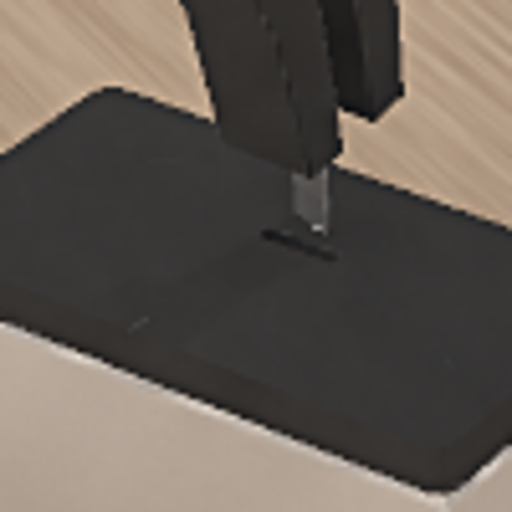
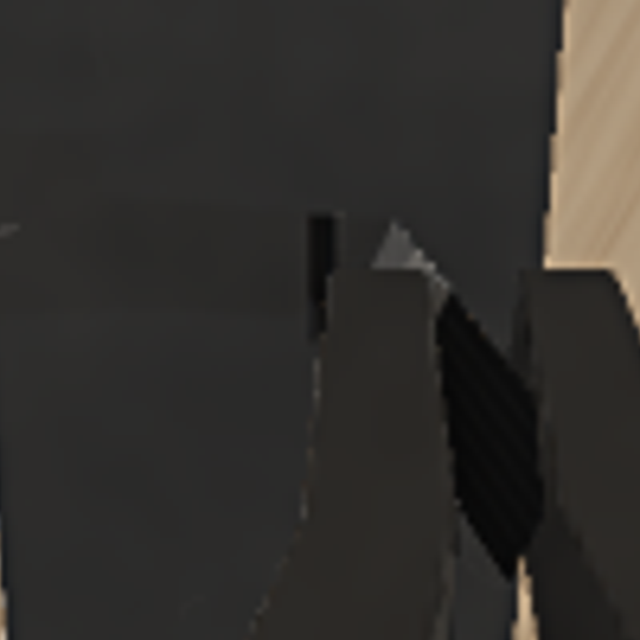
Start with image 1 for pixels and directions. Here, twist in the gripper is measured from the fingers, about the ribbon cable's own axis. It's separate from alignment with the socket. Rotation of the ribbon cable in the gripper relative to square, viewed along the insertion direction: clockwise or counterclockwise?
Clockwise

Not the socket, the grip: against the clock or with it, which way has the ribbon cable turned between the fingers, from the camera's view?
with

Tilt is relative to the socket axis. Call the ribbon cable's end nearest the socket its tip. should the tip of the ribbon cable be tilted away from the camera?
yes

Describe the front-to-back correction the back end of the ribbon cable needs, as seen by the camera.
Leaning toward the camera

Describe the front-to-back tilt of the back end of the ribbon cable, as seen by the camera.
Leaning away from the camera

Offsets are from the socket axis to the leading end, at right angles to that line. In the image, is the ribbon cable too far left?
No

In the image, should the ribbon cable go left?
Yes

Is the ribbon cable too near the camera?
No

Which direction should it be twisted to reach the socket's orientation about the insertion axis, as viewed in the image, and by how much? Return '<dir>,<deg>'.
counterclockwise,25
